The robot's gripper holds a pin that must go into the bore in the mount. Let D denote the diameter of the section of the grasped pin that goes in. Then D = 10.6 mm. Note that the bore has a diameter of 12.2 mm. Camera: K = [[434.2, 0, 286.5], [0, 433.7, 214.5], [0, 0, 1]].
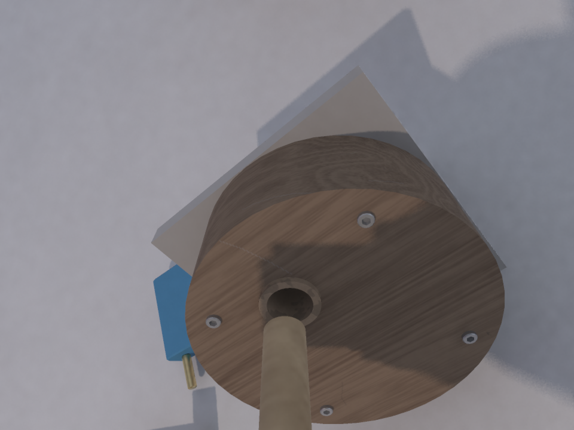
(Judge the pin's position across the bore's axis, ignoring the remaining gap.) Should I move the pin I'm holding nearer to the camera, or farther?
I should move it nearer.

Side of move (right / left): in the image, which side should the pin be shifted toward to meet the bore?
Right

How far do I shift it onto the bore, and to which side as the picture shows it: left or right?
1.4 mm to the right

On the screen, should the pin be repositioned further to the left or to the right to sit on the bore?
It should be repositioned further to the right.
